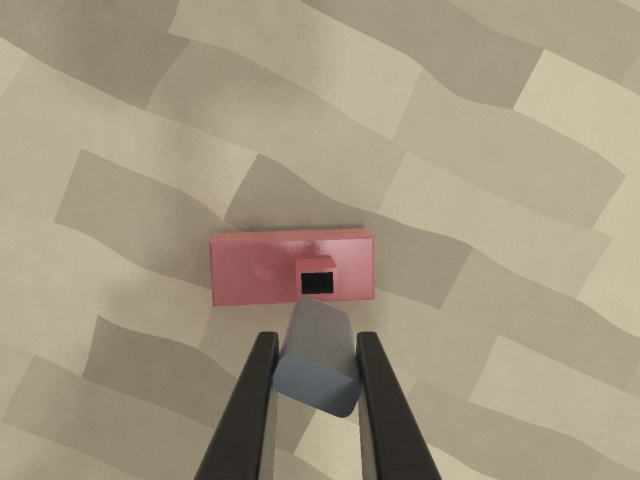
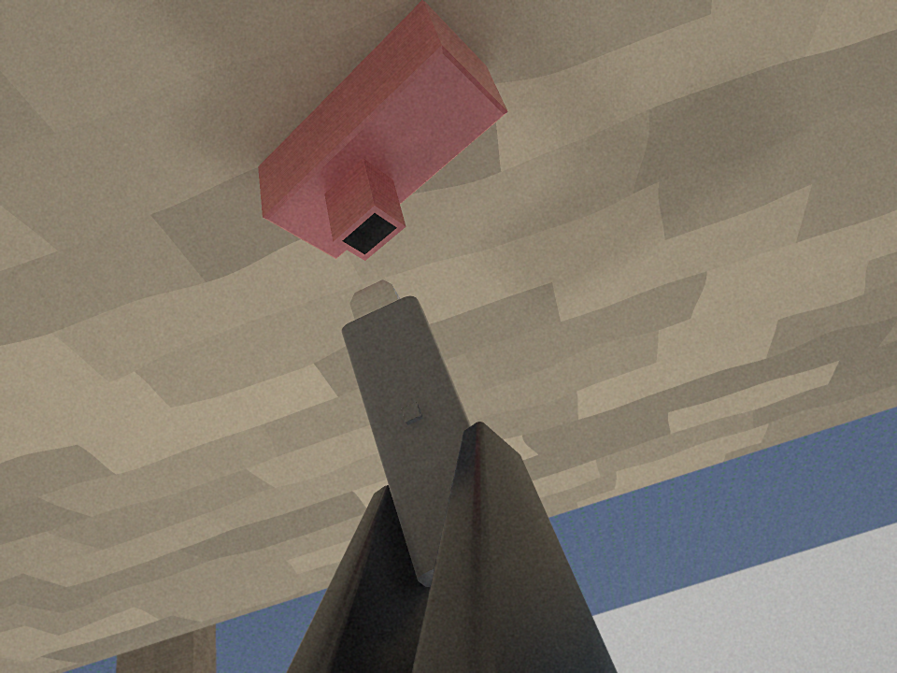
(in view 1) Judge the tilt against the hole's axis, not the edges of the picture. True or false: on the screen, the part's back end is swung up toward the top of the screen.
True

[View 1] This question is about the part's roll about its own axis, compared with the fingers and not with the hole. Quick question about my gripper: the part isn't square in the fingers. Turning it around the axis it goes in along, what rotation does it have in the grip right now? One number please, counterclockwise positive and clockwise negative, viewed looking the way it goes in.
-23°

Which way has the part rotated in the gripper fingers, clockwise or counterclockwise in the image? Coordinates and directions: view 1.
Clockwise

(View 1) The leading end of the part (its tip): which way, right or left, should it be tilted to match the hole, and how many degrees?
Left, 5°

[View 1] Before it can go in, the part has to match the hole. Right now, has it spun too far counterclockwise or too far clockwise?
clockwise

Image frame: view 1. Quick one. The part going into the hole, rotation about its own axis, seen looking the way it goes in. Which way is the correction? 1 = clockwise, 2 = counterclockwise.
2

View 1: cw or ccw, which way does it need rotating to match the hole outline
ccw

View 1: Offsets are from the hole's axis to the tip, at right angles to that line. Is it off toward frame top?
No
